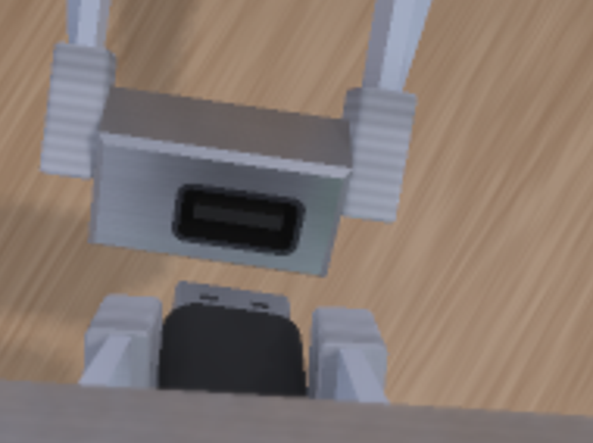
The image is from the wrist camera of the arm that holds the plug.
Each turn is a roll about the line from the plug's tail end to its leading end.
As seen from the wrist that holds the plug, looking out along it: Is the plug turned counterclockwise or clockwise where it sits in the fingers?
Clockwise
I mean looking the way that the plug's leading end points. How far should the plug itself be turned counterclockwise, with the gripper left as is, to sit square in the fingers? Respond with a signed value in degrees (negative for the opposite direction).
9
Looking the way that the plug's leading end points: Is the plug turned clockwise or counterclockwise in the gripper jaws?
Clockwise
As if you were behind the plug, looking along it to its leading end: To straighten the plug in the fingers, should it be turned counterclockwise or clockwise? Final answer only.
Counterclockwise
